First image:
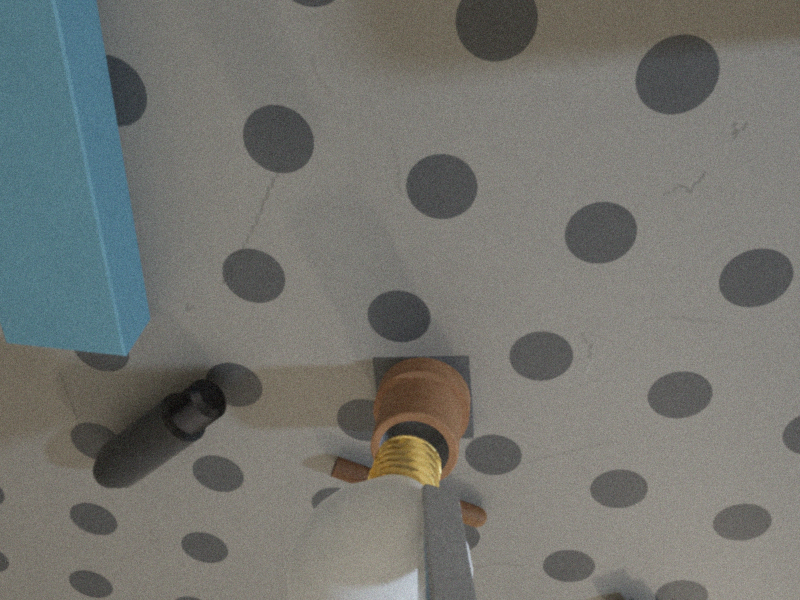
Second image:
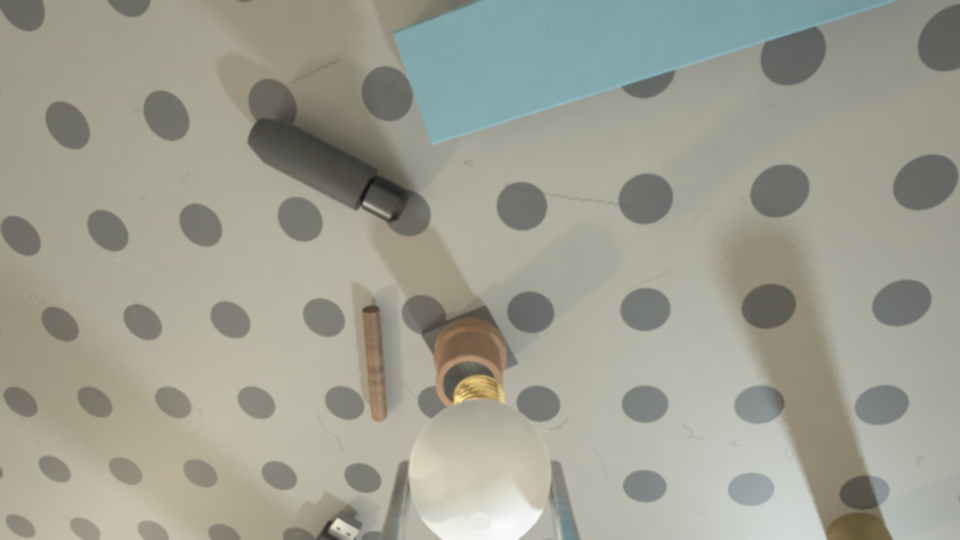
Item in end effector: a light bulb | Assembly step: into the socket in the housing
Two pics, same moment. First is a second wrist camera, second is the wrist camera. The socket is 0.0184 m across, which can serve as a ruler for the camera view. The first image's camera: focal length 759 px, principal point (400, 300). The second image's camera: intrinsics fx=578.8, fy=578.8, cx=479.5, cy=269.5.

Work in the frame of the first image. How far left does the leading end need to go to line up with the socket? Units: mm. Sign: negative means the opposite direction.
-0.8

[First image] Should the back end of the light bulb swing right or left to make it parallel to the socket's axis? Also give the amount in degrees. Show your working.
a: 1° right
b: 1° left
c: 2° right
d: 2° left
Leading end at (408, 462)
30 mm back along its center line: (387, 544)
If it were straight, that would be at (392, 547)
The difference has a component of 5.0 px left
At about 4.73 px/mm, that's 5.0 / 4.73 = 1.1 mm
Its back end leans asin(1.1 / 30) = 2° that way, so its leading end points right
Final answer: c

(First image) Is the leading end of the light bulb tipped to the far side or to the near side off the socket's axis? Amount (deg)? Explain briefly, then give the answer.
Leading end at (408, 462)
30 mm back along its center line: (387, 544)
If it were straight, that would be at (392, 547)
The difference has a component of 1.5 px to the near side
At about 3.64 px/mm, that's 1.5 / 3.64 = 0.4 mm
Its back end leans asin(0.4 / 30) = 1° that way, so its leading end points to the far side
Final answer: Far side, 1°

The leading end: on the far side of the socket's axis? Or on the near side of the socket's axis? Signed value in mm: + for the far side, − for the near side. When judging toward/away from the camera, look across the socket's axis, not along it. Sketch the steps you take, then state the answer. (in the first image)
The first image: leading end at (408, 462), socket at (414, 450)
The second image: leading end at (479, 396), socket at (469, 384)
Let g be the gap along the axis, d the offset away from the first image's camera, and s the offset to the right in the first image
s ≈ -0.8 mm
In the first image it looks 3.0 mm out along the axis: 0.59 g + 0.81 d = 3.0
In the second image it looks 3.3 mm across the axis (right is positive): -0.96 d + 0.26 s = 3.3
Solving: g = 10.1 mm, d = -3.7 mm
Final answer: -3.7
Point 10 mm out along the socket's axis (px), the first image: (409, 474)
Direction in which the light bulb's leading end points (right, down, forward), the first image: [0.16, -0.39, 0.91]
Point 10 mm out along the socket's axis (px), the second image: (468, 400)
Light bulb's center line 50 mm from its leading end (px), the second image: (480, 500)
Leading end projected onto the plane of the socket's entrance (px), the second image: (479, 380)
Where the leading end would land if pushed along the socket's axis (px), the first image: (413, 438)

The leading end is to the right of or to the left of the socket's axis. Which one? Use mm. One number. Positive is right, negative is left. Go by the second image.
3.3
